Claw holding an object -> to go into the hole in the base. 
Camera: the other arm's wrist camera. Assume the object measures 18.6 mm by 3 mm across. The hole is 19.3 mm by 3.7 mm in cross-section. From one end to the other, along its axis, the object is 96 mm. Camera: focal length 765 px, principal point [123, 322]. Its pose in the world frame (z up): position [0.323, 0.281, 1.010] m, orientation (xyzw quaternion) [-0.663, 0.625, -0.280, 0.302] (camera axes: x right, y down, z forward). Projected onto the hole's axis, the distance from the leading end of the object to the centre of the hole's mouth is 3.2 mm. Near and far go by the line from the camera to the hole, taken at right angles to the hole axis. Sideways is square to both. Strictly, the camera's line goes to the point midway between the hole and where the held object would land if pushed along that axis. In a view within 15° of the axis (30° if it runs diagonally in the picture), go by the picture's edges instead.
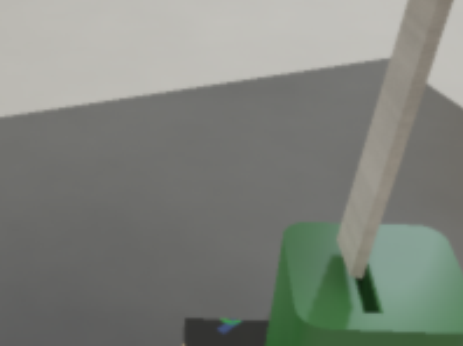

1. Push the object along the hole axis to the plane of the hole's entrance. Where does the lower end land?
[346, 268]
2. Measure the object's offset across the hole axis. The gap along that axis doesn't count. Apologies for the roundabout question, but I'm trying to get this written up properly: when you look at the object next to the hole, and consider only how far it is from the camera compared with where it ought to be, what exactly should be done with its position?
Move it closer to the camera
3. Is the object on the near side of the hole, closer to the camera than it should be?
No
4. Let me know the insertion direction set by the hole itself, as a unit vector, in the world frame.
[0.00, 0.00, -1.00]
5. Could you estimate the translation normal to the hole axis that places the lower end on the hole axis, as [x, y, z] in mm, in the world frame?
[-7.2, -3.7, 0.0]
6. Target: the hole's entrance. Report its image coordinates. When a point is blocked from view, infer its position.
[366, 286]
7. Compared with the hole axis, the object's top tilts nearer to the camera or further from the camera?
further
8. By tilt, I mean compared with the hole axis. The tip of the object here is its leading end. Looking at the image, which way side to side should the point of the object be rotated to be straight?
Right
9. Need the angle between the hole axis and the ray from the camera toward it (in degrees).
53.3 degrees
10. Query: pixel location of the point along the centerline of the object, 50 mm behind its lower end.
[411, 58]
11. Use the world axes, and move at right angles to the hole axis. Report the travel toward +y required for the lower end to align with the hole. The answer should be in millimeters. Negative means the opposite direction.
-3.7
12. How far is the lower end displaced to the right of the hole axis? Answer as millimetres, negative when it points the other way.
-5.7
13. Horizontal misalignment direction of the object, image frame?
left
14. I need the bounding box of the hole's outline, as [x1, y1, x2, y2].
[352, 263, 380, 312]
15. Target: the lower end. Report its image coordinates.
[348, 258]
